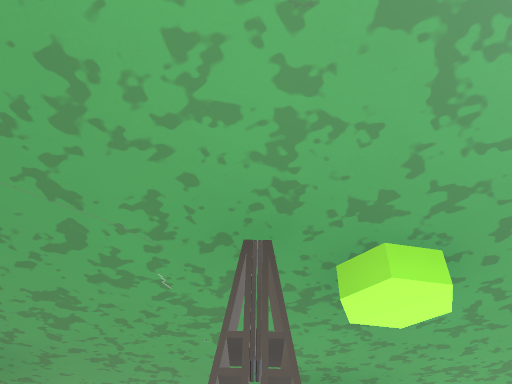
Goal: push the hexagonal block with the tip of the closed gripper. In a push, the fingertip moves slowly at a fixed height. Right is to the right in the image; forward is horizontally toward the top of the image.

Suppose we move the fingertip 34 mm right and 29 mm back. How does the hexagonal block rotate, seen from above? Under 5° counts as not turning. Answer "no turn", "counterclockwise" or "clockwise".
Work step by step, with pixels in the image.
The push goes from (257, 255) to (350, 298).
In the image, it goes mostly right.
The center of mass is at (393, 288). Projected to the push's height, it's at (394, 293).
The push's line passes below the center of mass.
Pushing right, below the center of mass, turns it counterclockwise.
Answer: counterclockwise

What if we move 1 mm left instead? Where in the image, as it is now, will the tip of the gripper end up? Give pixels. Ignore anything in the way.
(253, 255)
